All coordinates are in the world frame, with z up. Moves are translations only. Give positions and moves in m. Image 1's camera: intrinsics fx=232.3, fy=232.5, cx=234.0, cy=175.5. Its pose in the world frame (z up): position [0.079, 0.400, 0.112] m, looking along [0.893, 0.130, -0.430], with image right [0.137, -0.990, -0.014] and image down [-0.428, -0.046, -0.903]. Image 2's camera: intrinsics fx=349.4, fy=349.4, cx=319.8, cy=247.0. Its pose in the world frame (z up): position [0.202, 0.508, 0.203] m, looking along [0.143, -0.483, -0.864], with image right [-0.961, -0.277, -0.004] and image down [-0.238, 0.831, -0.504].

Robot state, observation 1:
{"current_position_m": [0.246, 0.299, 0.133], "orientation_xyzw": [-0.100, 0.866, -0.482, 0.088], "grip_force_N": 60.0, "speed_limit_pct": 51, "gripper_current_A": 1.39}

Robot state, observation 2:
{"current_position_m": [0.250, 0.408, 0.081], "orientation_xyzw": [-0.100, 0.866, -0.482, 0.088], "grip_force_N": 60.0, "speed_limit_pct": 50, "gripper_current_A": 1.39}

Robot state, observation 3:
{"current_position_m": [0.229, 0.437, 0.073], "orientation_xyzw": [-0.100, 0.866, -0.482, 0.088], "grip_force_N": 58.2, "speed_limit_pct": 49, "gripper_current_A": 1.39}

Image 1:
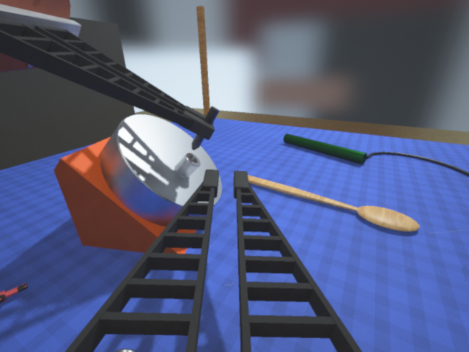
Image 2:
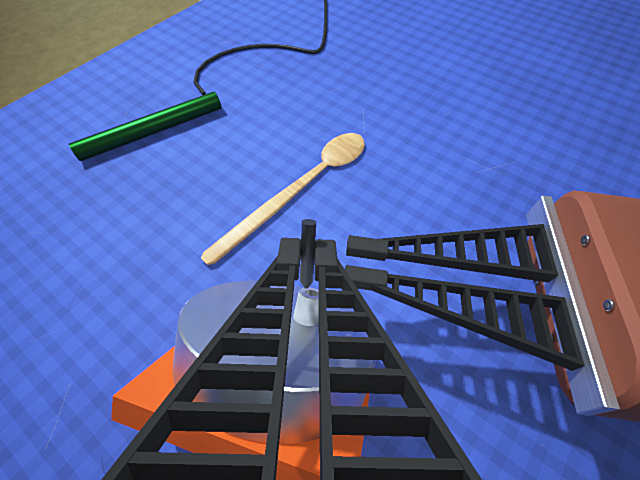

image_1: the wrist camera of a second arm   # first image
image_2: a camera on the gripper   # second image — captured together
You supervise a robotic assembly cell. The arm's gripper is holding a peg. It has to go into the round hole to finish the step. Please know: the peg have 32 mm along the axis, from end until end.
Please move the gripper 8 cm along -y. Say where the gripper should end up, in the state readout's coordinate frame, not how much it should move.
[0.229, 0.357, 0.073]
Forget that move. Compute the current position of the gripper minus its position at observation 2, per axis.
[-0.021, 0.029, -0.008]
